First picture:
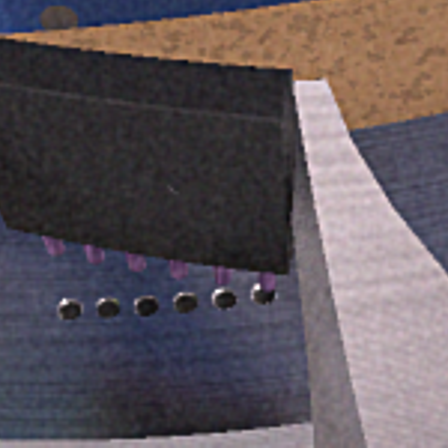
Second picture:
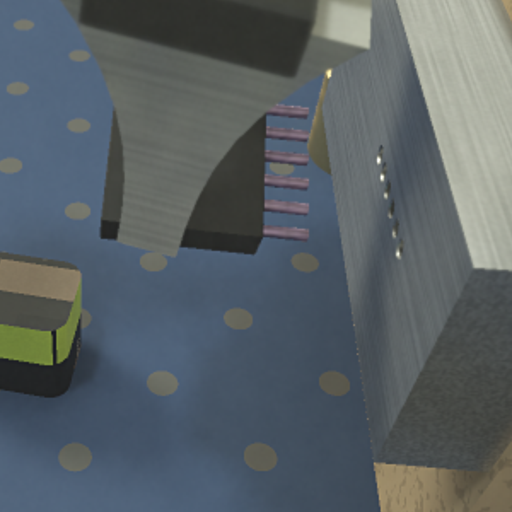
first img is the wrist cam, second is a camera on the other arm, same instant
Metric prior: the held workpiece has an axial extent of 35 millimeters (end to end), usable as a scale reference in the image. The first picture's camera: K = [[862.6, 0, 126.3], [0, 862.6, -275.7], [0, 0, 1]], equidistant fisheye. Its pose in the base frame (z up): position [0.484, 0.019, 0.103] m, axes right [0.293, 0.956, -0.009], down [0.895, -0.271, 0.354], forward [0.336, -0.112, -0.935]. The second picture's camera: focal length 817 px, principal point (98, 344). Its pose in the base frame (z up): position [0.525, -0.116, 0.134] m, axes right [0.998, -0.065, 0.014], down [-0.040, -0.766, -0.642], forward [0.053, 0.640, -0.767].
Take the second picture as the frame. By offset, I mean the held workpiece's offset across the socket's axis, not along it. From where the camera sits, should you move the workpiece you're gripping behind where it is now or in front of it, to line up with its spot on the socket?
Behind
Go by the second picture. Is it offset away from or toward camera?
Toward
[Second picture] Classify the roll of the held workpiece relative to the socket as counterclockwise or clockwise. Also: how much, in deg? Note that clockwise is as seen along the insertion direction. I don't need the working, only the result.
clockwise, 17 deg
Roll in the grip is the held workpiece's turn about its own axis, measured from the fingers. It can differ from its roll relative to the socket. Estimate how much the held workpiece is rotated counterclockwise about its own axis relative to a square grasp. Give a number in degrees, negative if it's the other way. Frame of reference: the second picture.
-17
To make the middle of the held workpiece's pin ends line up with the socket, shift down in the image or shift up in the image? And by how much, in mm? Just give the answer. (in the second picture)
down, 4 mm
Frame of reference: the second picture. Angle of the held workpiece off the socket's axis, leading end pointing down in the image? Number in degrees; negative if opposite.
2
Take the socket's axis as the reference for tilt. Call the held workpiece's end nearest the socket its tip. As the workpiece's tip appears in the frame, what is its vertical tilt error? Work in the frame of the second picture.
Tip tilted down
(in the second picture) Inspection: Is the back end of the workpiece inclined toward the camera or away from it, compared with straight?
The back end is inclined 2° toward the camera.
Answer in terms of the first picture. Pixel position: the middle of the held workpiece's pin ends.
(158, 268)
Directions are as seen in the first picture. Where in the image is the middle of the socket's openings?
(166, 304)
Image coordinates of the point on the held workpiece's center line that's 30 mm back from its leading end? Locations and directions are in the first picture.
(116, 109)
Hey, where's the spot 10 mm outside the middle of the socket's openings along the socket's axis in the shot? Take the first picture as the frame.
(156, 265)
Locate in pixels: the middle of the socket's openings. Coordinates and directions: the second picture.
(389, 198)
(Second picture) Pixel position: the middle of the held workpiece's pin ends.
(307, 172)
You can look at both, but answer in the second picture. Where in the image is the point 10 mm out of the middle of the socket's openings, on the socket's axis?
(332, 194)
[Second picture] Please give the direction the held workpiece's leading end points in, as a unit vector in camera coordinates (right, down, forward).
[0.99, 0.11, 0.00]
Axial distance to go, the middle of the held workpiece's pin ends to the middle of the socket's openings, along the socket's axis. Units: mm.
15 mm
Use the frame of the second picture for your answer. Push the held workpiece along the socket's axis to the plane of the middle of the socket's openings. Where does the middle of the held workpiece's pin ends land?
(395, 178)
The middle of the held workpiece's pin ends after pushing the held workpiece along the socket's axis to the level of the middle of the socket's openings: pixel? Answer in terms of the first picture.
(172, 328)
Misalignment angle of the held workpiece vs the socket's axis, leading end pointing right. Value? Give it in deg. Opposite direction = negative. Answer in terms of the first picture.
1
